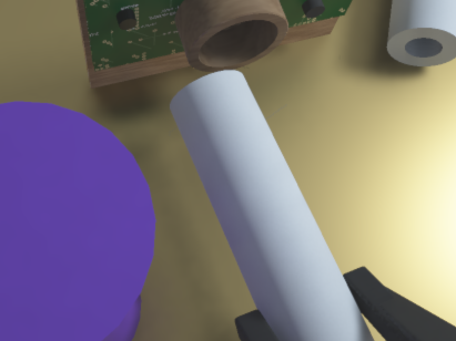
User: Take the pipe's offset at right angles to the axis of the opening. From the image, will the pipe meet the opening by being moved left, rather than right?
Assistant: No
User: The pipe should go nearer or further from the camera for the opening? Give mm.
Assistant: Nearer, 5.7 mm.
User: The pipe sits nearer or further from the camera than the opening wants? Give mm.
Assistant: Further, 5.7 mm.
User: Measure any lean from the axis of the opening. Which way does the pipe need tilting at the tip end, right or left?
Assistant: Right
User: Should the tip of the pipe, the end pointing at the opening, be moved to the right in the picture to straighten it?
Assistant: Yes
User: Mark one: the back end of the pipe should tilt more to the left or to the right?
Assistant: left
